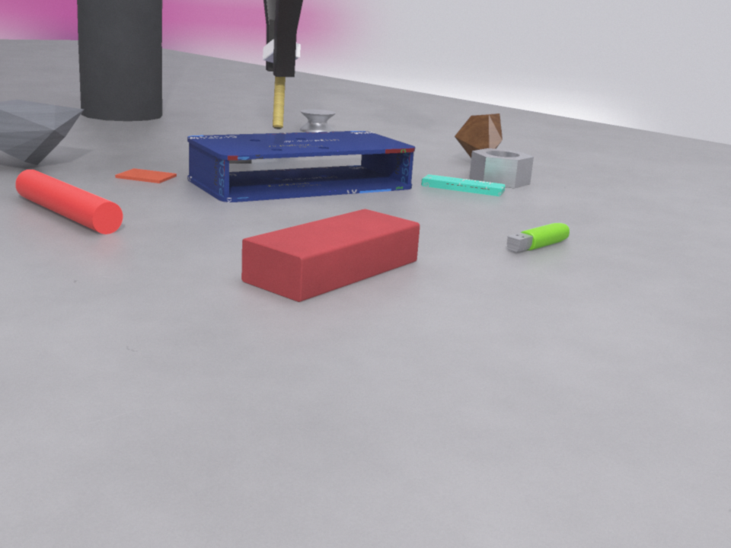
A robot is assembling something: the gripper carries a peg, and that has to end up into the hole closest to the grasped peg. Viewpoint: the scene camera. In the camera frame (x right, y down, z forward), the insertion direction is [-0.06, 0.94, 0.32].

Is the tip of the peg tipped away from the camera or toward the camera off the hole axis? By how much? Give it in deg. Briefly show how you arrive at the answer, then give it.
If it were straight, the peg would be seen about 81° from end-on
It's seen about 108° from end-on
Its top leans 108 - 81 = 27° away from the camera, so its tip points toward the camera
Answer: Toward, 27 degrees
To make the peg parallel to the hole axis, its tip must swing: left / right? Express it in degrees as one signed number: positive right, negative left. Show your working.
Tip at (277, 128)
30 mm back along its center line: (280, 81)
If it were straight, that would be at (279, 78)
The difference has a component of 0.9 px right
At about 1.63 px/mm, that's 0.9 / 1.63 = 0.6 mm
Its top leans asin(0.6 / 30) = 1° that way, so its tip points left
Answer: 1
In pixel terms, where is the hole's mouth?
(276, 149)
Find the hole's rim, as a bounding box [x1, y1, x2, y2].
[270, 148, 282, 150]
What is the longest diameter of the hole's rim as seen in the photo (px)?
12 px
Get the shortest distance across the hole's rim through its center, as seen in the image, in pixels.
2 px
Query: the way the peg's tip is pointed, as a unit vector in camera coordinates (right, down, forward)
[-0.03, 0.99, -0.15]
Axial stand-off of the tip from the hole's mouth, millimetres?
13.4 mm
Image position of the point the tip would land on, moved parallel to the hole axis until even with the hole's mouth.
(277, 149)
